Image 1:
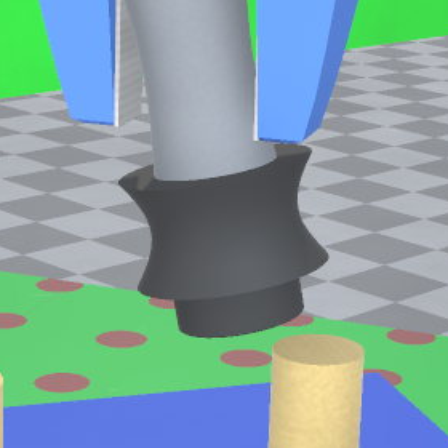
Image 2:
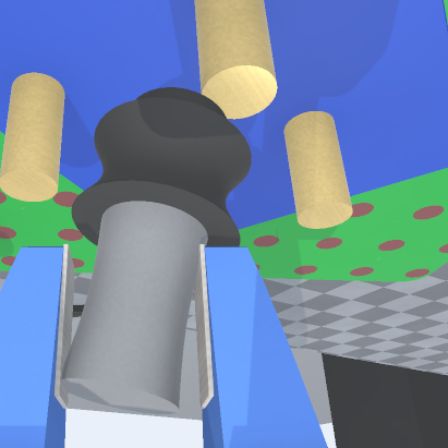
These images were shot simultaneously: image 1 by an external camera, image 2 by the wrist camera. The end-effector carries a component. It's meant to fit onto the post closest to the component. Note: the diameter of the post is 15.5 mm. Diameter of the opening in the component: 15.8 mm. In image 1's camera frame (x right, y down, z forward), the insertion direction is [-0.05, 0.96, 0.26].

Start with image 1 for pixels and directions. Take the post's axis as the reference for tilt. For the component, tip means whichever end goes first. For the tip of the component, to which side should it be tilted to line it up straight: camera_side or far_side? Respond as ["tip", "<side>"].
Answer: ["tip", "far_side"]
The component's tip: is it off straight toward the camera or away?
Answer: Toward, by 3°.
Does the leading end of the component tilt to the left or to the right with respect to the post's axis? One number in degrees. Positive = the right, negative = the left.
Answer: 12
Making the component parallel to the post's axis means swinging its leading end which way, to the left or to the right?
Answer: left
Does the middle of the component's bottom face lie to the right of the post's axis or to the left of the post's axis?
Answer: left
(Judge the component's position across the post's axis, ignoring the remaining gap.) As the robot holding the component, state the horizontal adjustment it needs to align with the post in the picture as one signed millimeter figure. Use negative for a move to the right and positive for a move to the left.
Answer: -13 mm
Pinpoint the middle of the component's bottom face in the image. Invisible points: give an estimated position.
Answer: (241, 318)
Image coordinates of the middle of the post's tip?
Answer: (318, 349)
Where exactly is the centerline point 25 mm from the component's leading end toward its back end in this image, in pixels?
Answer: (216, 173)
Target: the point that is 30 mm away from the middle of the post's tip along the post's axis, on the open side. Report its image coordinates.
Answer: (326, 176)
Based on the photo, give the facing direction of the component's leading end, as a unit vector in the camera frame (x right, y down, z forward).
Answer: [0.15, 0.97, 0.21]
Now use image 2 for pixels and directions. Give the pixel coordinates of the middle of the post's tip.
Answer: (238, 93)
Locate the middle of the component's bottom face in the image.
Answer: (177, 124)
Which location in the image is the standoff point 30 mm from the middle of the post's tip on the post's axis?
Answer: (252, 218)
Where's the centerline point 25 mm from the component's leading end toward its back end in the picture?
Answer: (155, 225)
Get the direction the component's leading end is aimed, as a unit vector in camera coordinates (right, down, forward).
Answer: [0.21, -0.88, 0.42]
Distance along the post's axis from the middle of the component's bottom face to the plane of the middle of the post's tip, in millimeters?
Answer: 5 mm
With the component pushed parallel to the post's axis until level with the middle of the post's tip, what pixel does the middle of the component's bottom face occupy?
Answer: (177, 105)
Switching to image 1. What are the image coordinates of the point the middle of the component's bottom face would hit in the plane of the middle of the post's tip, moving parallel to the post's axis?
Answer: (240, 346)
